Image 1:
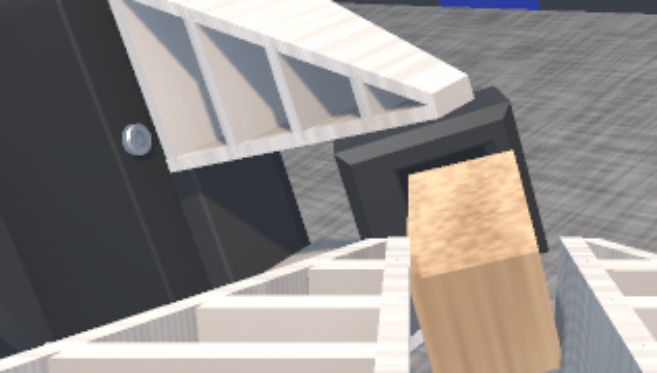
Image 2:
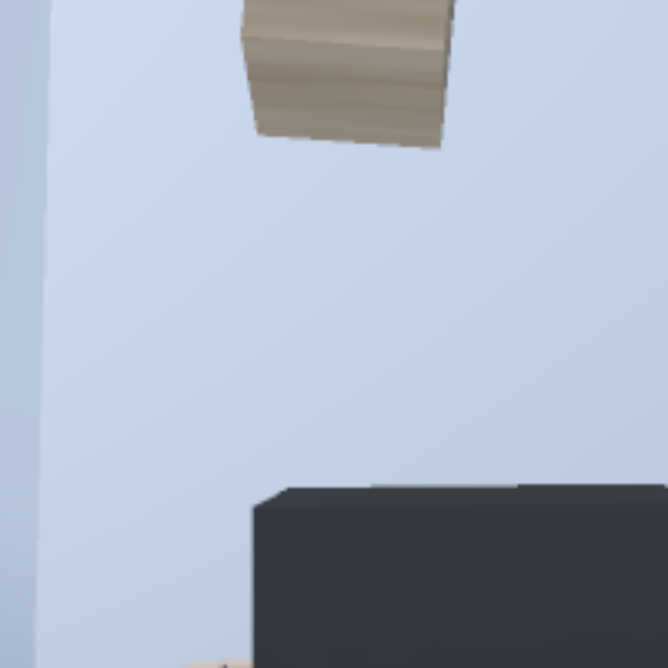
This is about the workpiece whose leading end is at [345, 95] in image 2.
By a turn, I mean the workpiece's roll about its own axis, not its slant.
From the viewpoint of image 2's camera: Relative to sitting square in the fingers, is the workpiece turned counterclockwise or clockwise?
Clockwise
